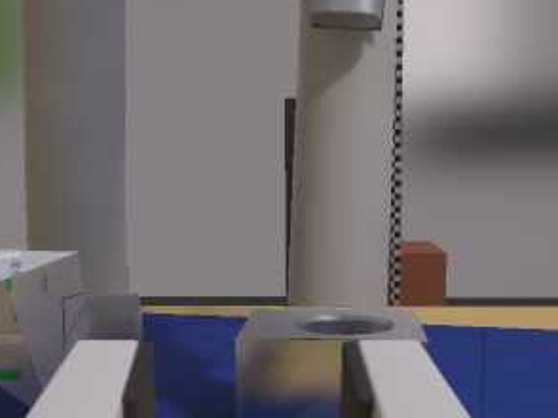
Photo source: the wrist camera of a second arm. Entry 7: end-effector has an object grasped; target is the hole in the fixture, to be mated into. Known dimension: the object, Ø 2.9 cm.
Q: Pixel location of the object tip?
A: (336, 306)
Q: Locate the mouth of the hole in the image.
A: (343, 324)
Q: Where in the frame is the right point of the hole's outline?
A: (390, 324)
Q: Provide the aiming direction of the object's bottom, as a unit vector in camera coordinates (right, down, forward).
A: [-0.05, 1.00, -0.07]
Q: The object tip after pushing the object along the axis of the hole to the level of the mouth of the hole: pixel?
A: (336, 346)
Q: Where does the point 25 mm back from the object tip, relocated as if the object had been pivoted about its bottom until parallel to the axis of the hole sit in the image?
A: (336, 221)
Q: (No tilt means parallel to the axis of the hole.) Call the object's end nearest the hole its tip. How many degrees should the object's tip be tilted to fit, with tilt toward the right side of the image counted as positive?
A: 2°
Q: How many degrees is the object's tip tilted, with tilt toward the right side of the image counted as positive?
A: -2°
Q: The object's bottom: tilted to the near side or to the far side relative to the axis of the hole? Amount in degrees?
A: 11° to the near side
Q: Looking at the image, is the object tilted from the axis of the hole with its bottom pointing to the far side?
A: No
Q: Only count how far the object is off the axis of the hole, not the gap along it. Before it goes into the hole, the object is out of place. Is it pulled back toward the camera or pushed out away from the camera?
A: Pulled back
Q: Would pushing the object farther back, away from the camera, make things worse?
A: No
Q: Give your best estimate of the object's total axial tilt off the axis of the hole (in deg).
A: 11
